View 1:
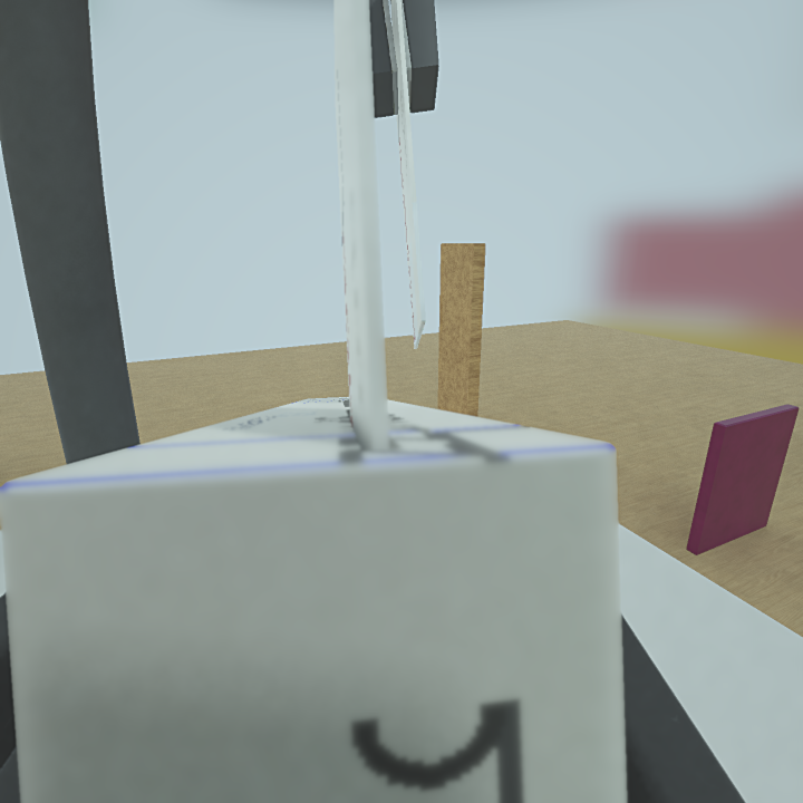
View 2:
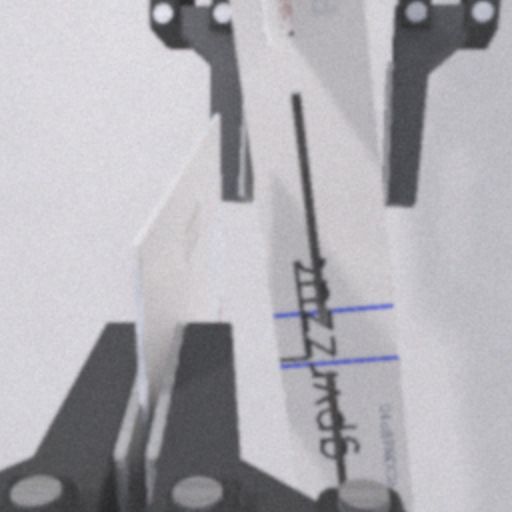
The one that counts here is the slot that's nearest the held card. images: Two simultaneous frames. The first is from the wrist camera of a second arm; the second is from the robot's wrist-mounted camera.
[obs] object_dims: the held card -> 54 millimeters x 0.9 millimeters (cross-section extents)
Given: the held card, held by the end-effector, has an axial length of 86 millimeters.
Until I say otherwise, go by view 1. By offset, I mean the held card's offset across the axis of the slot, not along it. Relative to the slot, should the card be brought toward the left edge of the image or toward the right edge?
It should be brought toward the left edge.

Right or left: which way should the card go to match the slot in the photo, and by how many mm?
Left, 19.0 mm

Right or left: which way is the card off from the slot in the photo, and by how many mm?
Right, 19.0 mm

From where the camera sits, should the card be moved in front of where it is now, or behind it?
in front

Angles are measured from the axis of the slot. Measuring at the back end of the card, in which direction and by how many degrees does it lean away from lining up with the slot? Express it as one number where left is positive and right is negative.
+2°

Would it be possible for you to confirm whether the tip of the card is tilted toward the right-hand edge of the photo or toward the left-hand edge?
It is tilted toward the right-hand edge.

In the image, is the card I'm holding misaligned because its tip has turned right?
Yes
